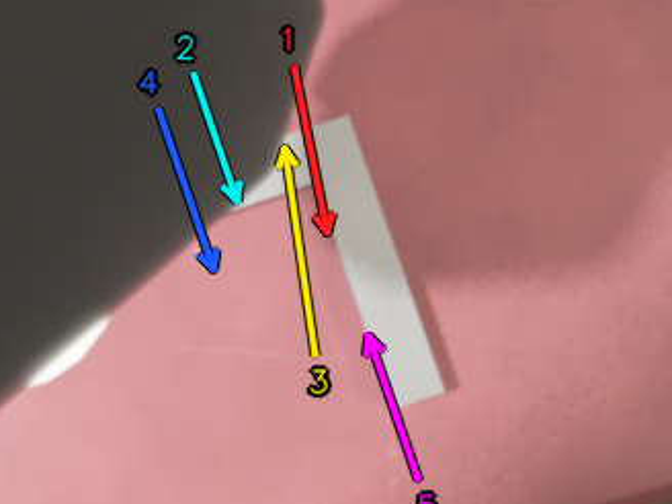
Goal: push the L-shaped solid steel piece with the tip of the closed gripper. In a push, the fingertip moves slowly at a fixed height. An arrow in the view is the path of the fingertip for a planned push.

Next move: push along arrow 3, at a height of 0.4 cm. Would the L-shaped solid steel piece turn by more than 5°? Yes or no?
Yes
